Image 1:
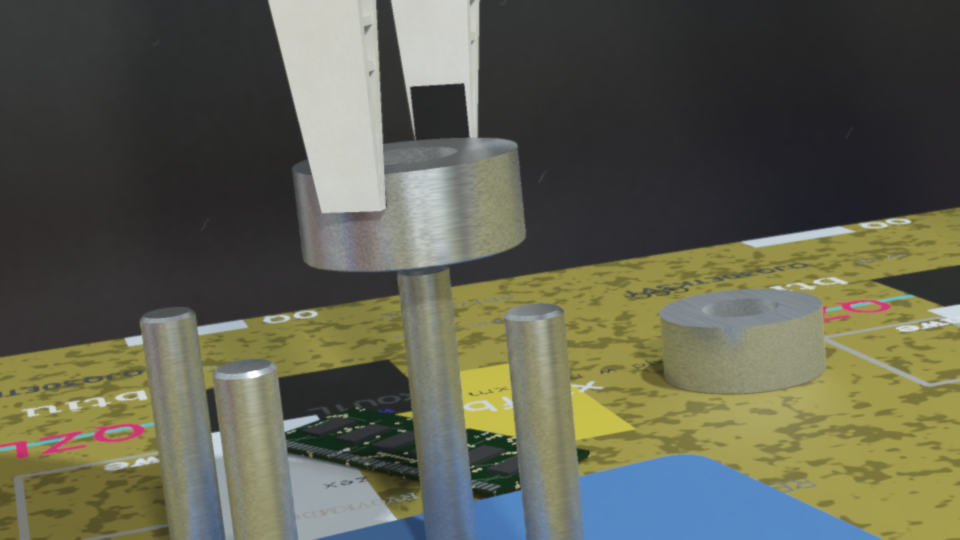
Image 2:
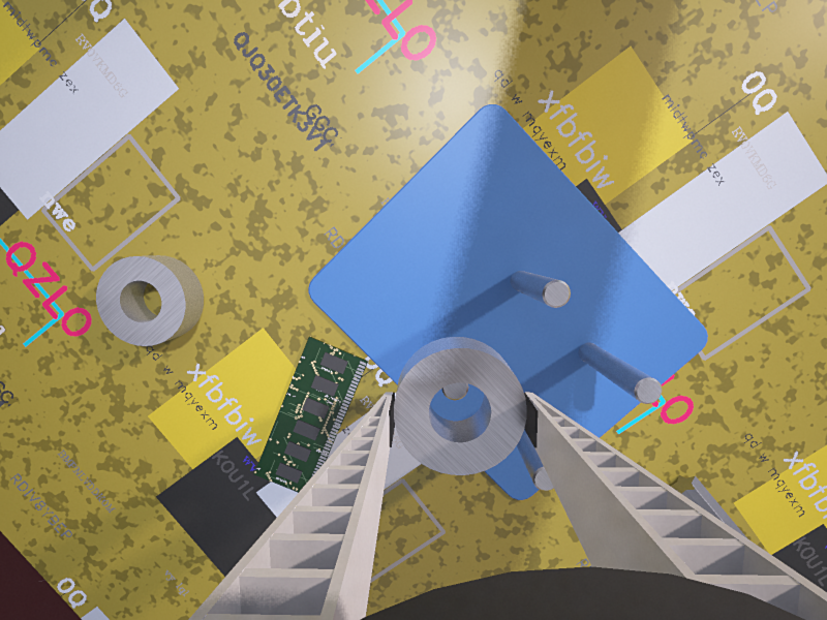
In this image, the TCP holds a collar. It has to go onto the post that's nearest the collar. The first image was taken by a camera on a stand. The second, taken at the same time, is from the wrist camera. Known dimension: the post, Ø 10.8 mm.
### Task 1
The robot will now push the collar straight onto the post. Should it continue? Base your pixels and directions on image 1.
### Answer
Yes. It's lined up and straight, so guide it straight on.
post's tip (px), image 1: (422, 266)
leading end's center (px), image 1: (414, 247)
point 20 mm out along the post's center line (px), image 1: (412, 170)
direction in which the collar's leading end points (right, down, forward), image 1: [0.10, 0.97, 0.20]
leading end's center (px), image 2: (455, 394)
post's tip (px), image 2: (455, 387)
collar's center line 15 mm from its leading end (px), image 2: (459, 408)
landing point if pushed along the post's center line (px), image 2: (455, 391)
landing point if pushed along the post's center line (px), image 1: (416, 266)

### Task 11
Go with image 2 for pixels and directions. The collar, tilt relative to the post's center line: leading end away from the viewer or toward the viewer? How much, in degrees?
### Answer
0 degrees
